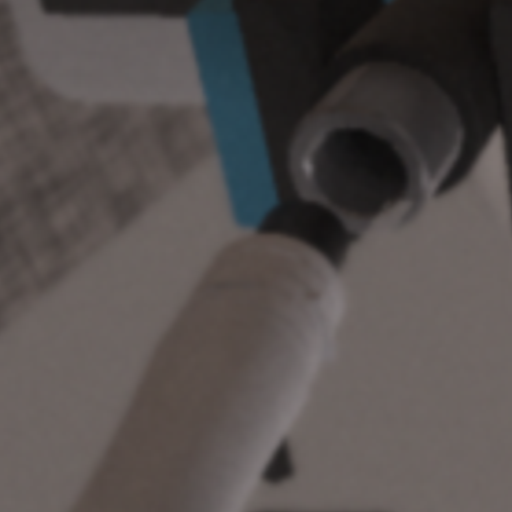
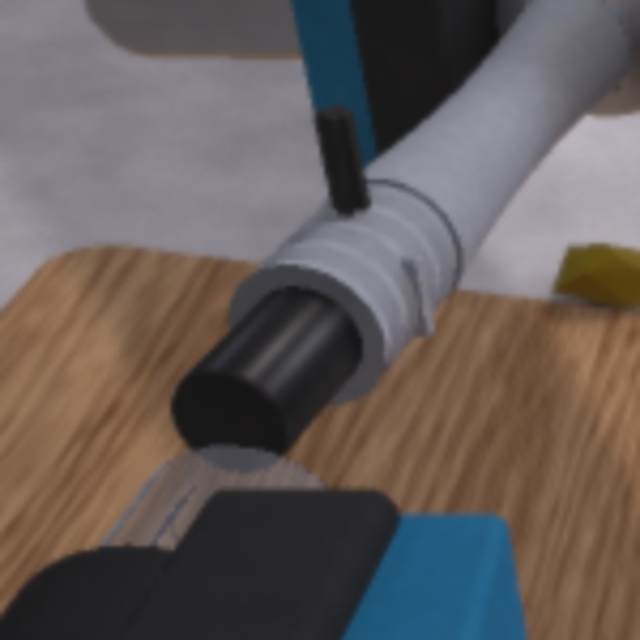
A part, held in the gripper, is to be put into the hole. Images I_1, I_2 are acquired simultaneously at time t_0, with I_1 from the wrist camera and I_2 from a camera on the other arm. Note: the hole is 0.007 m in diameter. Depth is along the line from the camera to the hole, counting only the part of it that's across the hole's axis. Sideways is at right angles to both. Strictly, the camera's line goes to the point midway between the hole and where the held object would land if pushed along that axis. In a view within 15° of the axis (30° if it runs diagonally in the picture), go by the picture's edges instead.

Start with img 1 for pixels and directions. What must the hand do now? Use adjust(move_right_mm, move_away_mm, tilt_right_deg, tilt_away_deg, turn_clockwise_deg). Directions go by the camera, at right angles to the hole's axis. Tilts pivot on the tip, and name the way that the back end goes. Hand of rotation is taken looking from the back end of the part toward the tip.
adjust(0.0, -3.7, -5, 5, 0)
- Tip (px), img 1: (306, 236)
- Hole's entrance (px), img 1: (356, 173)
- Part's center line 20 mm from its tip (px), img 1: (228, 379)
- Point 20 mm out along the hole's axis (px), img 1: (254, 300)
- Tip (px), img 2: (228, 423)
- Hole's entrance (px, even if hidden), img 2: (252, 531)
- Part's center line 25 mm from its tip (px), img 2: (426, 206)
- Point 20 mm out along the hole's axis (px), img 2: (379, 324)
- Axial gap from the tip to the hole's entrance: 5.1 mm
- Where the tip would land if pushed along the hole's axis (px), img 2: (186, 483)
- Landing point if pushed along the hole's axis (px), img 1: (330, 207)
